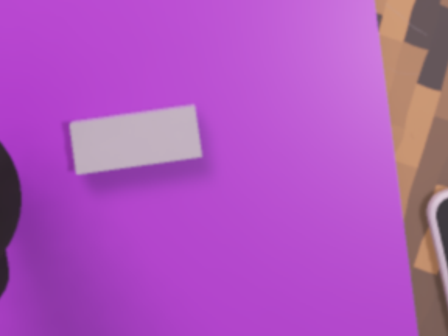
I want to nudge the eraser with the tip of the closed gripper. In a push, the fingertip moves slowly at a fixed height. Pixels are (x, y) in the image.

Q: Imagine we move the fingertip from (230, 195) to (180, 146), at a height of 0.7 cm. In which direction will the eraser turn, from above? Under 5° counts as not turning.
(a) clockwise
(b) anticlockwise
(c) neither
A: b
